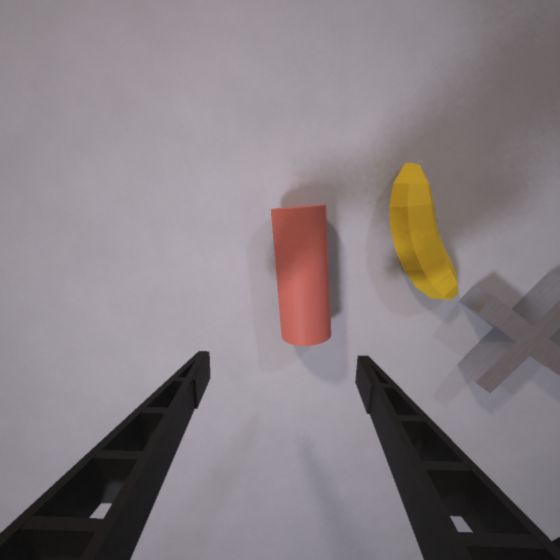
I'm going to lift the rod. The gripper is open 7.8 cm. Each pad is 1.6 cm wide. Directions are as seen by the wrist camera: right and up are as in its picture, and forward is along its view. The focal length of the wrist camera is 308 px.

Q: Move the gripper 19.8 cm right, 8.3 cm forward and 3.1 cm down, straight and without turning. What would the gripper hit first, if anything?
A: The cross-shaped solid steel piece

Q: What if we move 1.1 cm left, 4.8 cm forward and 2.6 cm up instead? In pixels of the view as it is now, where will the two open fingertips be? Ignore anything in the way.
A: [209, 308] and [322, 311]

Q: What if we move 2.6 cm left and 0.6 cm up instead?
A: [161, 354] and [306, 358]

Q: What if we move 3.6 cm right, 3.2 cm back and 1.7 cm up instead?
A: [275, 344] and [457, 350]

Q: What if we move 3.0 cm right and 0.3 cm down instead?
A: [265, 370] and [412, 375]

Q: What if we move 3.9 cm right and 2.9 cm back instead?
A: [284, 382] and [462, 387]

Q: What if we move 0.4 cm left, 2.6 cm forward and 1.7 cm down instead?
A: [213, 380] and [339, 383]

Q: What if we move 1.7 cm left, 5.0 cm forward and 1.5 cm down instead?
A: [202, 366] and [313, 369]
